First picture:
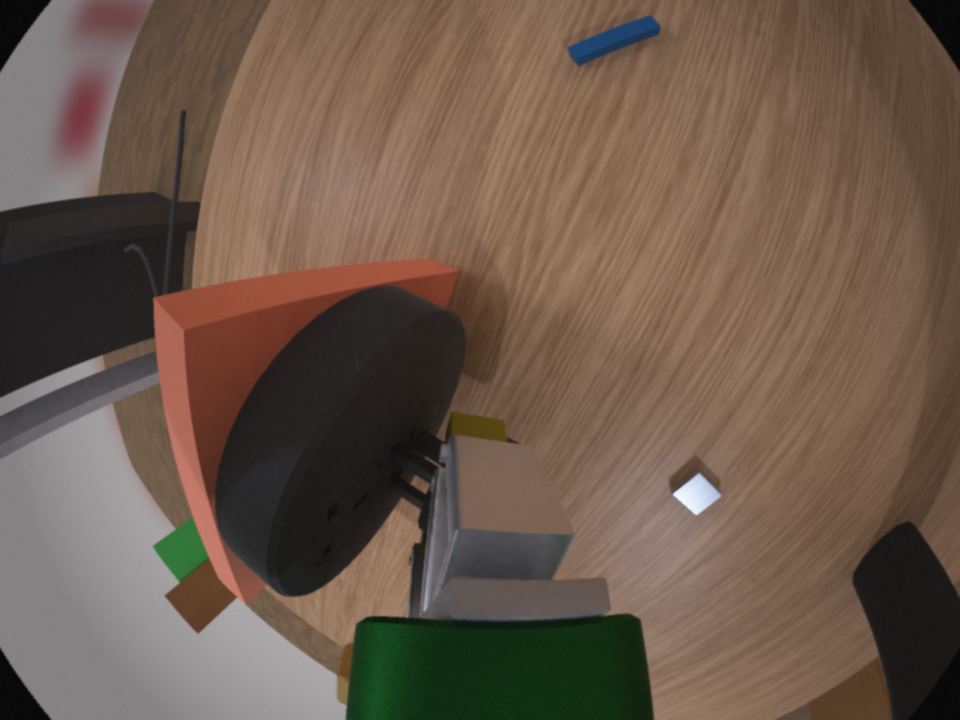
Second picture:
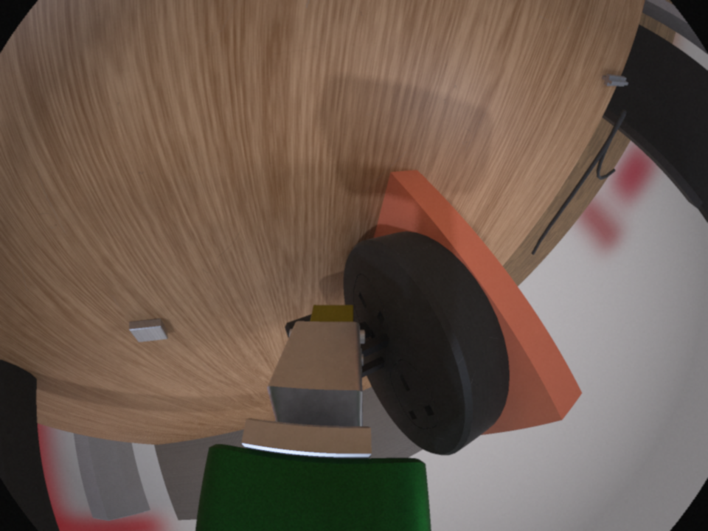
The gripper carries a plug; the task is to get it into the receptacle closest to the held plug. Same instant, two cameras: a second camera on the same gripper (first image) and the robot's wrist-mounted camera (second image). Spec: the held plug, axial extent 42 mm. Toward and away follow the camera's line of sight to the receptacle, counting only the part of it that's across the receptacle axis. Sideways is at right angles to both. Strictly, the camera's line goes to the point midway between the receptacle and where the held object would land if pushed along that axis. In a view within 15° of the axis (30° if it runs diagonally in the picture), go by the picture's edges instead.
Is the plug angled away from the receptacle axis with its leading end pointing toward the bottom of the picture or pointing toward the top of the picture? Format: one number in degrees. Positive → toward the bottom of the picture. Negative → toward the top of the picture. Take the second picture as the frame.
-3

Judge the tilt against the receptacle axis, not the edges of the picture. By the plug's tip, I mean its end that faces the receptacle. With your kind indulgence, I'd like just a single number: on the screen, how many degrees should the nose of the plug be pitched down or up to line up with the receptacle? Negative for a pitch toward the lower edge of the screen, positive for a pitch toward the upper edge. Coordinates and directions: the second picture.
-3°

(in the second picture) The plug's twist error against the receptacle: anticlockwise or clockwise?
The twist error is anticlockwise.

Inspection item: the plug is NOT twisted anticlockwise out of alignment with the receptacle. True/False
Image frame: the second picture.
False

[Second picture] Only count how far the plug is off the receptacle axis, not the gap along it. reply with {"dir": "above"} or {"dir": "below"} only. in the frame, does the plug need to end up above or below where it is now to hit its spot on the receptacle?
{"dir": "above"}
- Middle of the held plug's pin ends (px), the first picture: (406, 450)
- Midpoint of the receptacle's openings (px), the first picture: (416, 443)
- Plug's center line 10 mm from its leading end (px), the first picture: (428, 463)
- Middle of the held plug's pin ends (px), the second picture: (375, 338)
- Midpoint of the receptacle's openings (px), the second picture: (368, 311)
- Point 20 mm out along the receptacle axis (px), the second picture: (333, 323)
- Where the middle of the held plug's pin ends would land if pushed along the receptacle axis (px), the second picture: (377, 337)
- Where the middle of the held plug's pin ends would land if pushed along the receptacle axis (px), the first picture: (404, 449)
